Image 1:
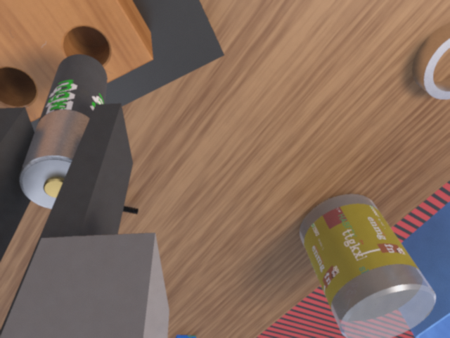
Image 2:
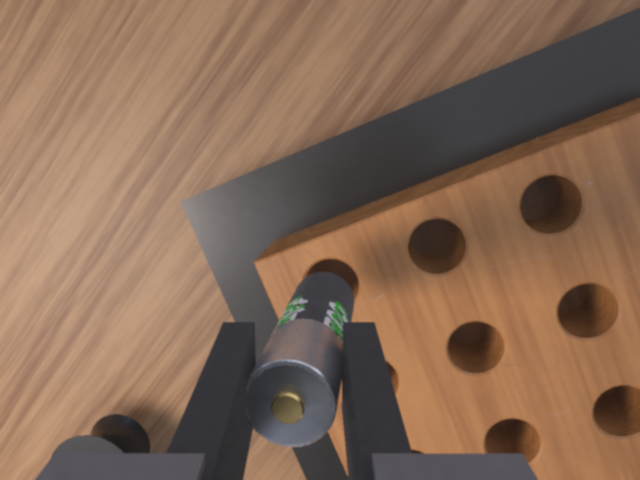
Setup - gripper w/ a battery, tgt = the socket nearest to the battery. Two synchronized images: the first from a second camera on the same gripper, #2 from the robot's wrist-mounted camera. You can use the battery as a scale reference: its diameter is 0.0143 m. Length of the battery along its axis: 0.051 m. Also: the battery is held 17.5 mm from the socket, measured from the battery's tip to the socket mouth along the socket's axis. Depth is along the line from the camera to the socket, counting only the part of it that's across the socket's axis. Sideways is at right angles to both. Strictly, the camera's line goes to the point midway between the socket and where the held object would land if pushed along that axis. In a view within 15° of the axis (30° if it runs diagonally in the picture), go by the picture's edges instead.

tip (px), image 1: (82, 76)
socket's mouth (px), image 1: (86, 49)
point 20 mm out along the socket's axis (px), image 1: (80, 75)
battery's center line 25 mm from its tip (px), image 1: (72, 120)
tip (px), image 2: (324, 300)
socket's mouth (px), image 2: (331, 286)
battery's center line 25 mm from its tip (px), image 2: (310, 341)
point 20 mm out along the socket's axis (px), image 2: (323, 310)
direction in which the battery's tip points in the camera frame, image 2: [0.12, -0.21, 0.97]
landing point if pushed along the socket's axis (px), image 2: (331, 280)
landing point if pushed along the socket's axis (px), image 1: (88, 53)
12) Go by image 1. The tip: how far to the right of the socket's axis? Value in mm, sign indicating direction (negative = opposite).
0.7
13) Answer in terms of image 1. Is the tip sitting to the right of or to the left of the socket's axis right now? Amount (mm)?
0.7 mm right
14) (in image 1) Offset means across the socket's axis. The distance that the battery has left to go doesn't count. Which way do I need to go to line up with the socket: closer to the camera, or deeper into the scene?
Closer to the camera.
